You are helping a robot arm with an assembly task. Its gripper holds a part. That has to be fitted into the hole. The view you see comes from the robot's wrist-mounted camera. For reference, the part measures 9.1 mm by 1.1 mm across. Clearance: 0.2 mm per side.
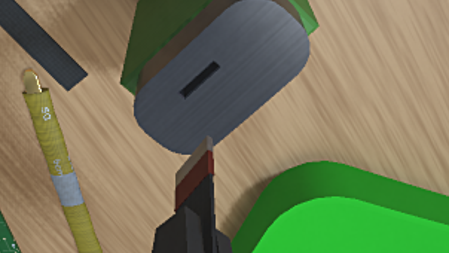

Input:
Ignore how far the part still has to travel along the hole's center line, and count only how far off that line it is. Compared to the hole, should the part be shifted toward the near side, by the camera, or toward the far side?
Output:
Toward the near side, 1.1 mm.

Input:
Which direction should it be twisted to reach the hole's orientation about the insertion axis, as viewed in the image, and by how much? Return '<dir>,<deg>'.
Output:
clockwise,10.2

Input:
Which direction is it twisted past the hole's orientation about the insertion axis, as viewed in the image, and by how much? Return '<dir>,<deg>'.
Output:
counterclockwise,10.2

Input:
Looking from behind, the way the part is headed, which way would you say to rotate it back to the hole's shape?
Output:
Clockwise.

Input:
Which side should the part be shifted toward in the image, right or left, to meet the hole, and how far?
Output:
Right, 1.0 mm
